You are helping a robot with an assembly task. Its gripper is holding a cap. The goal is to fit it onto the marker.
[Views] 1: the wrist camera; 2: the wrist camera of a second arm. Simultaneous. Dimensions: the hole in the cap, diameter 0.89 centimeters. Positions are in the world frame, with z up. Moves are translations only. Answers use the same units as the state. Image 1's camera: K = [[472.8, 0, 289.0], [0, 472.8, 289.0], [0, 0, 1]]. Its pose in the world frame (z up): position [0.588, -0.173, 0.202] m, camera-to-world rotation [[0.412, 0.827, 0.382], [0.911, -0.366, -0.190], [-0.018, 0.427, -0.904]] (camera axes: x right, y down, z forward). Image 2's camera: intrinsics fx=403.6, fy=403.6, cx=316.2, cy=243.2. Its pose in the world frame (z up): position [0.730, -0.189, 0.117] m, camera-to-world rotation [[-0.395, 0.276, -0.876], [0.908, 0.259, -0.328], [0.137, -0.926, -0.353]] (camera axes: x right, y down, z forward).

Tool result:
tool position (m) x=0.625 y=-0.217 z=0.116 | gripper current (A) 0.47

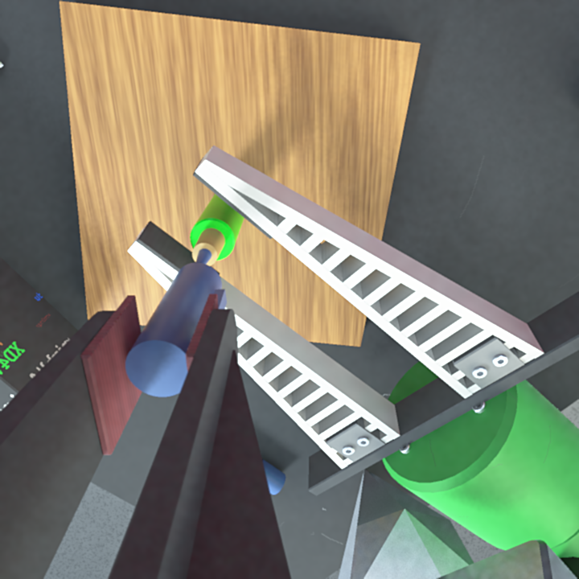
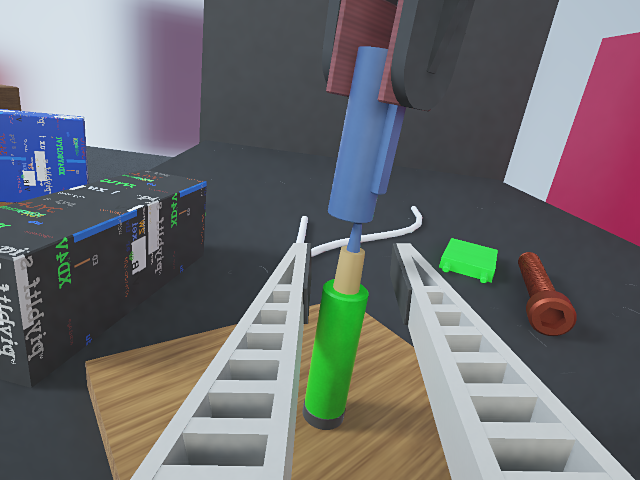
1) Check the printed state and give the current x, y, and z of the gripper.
x=0.625 y=-0.217 z=0.116
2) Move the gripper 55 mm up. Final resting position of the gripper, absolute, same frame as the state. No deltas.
x=0.625 y=-0.217 z=0.171
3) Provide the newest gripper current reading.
0.47 A
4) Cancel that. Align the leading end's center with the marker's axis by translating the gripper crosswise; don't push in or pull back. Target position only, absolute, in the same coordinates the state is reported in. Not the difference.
x=0.621 y=-0.215 z=0.116
